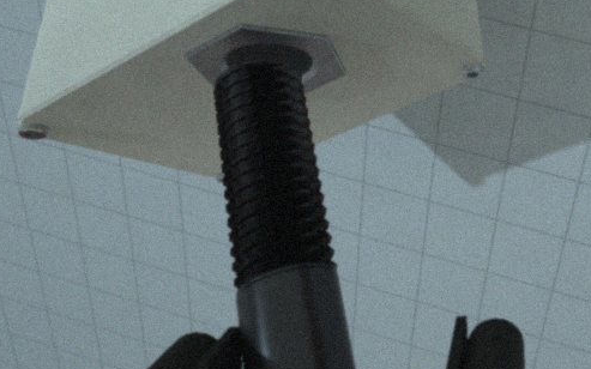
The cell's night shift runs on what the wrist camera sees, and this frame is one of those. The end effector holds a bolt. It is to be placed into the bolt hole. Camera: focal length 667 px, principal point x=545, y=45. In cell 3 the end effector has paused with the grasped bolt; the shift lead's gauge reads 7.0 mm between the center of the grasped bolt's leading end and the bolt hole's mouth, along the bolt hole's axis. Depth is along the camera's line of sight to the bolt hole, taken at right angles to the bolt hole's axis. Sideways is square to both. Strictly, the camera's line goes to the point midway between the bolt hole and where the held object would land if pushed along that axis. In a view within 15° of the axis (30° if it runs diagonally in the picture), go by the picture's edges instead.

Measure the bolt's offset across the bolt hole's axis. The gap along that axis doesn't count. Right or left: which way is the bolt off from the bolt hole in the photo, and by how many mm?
Left, 3 mm
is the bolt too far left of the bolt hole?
yes
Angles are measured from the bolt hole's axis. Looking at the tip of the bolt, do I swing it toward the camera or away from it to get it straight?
Toward
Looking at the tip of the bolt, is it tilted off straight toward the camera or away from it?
Away
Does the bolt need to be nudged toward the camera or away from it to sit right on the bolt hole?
Away from it
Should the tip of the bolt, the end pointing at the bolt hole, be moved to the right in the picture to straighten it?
Yes
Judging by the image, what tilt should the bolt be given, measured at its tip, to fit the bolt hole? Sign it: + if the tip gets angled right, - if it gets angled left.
9°
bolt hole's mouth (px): x=270, y=67
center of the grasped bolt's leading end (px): x=258, y=80
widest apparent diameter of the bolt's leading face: 82 px
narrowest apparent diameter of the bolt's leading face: 42 px
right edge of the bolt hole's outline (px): x=312, y=68
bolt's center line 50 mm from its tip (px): x=288, y=283
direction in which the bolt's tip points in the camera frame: [-0.34, -0.79, 0.50]
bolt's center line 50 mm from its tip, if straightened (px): x=246, y=297
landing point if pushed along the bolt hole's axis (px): x=259, y=55
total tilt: 11 deg
